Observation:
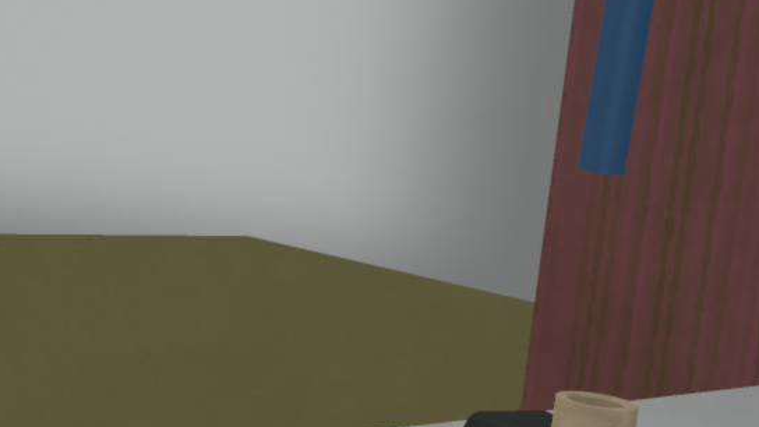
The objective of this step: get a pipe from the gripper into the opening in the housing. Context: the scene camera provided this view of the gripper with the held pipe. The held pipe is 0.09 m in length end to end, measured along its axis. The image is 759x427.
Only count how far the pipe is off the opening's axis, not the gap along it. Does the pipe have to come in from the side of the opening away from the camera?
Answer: No
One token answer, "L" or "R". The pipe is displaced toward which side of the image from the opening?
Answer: L
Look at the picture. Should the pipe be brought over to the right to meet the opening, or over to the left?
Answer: right
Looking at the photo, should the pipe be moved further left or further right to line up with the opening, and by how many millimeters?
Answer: Further right, 3.9 mm
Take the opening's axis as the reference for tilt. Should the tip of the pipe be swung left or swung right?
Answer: It should be swung right.
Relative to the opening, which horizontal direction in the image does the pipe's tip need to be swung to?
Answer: Right
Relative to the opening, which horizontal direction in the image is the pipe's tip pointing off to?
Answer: Left
